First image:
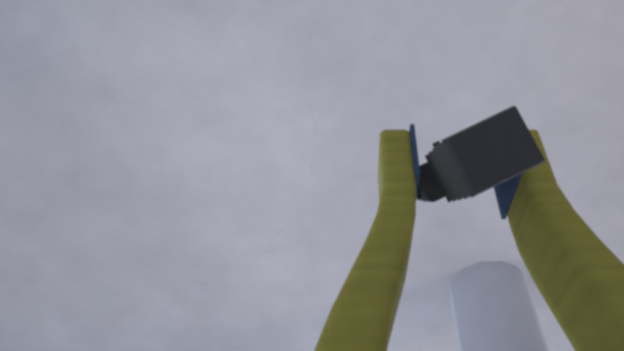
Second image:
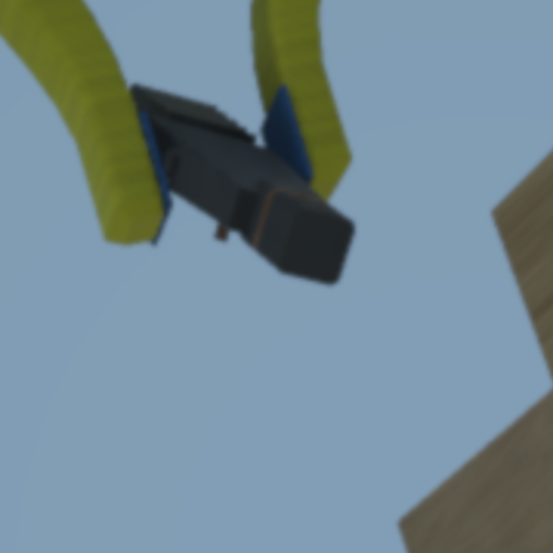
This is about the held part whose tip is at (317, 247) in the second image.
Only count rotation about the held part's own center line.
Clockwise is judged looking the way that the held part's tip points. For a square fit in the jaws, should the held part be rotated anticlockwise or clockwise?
Clockwise
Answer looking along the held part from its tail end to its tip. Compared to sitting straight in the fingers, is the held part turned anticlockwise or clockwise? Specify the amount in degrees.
Anticlockwise, 26°
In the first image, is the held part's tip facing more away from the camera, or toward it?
Away
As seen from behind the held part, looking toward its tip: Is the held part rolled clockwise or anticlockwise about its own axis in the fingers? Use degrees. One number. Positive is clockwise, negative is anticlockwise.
-26
